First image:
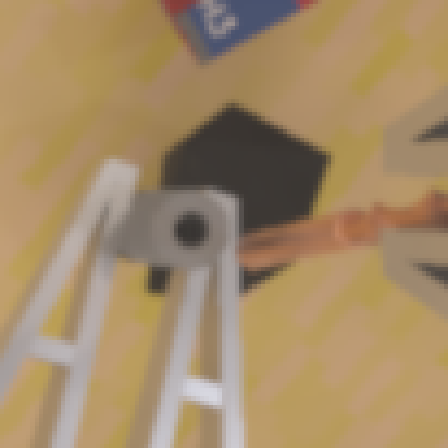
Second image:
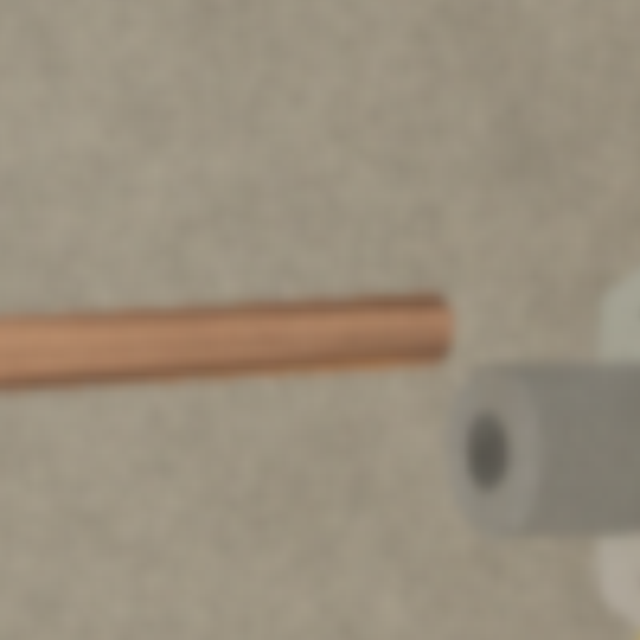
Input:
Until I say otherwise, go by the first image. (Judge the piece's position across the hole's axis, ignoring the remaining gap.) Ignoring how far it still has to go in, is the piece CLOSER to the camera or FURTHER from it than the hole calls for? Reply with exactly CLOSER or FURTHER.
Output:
FURTHER
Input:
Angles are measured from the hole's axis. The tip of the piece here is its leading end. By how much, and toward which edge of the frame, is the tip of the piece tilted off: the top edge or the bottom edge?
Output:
7° toward the bottom edge
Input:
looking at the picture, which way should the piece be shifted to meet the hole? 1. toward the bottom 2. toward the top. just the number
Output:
2
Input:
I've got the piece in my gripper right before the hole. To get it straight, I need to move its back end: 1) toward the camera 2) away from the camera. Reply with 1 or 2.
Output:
2
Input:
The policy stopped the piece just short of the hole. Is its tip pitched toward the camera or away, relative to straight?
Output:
Its tip is pitched away from the camera.
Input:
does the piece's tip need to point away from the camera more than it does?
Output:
no
